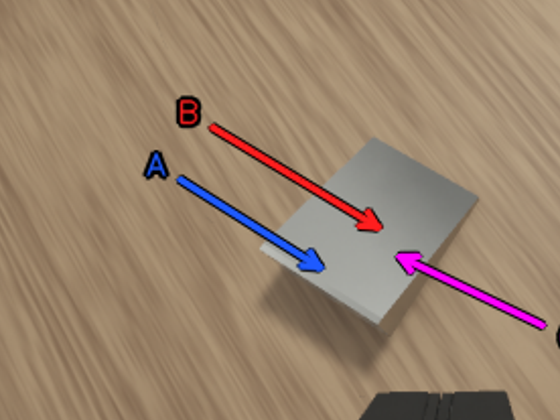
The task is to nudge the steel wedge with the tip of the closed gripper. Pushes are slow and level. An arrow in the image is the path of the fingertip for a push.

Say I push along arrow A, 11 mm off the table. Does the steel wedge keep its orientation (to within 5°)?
No.
